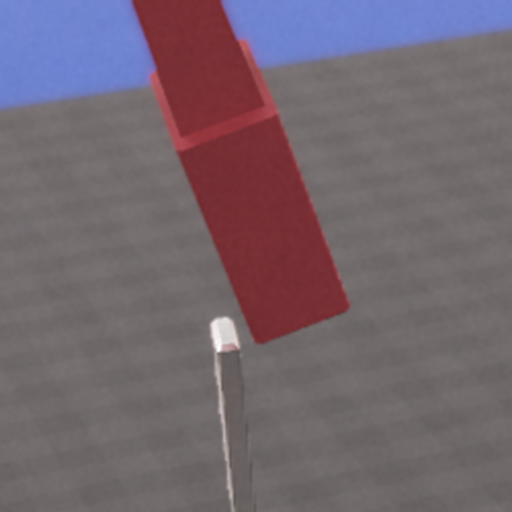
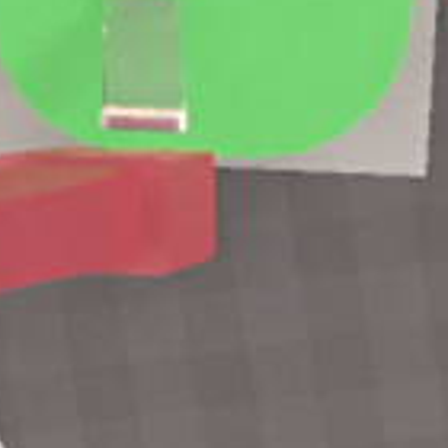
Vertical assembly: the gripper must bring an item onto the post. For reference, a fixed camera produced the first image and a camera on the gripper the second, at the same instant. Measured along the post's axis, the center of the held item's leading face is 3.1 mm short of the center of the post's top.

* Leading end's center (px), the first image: (288, 288)
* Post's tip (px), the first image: (224, 330)
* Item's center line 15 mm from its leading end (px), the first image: (223, 123)
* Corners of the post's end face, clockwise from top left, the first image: (215, 318), (227, 317), (233, 343), (221, 344)
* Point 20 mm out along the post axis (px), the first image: (197, 73)
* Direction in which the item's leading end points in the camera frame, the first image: [0.23, 0.71, 0.67]
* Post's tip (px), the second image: (143, 122)
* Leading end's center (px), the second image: (131, 202)
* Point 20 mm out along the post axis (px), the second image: (143, 209)
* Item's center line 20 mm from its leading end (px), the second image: (70, 216)
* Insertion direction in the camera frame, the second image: [0.12, -0.23, 0.96]
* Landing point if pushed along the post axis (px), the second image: (131, 189)
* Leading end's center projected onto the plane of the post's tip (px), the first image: (291, 326)

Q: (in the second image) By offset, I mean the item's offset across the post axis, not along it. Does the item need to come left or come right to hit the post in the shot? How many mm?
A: Right, 1 mm

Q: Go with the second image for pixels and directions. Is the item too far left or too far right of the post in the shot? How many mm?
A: Left, 1 mm

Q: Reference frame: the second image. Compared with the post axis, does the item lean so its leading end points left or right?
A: Right

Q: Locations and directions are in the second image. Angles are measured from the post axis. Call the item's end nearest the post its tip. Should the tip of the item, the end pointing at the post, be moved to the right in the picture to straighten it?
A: No

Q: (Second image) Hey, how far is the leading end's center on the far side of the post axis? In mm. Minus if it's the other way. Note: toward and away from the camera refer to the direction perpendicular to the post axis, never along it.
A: 5

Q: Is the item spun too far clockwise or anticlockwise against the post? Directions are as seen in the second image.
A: anticlockwise

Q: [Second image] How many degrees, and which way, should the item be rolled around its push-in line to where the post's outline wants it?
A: 3° clockwise.

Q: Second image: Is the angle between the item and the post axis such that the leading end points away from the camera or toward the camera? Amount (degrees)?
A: 15 degrees away

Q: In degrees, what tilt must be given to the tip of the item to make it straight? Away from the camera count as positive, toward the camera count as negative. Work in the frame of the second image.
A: -15°
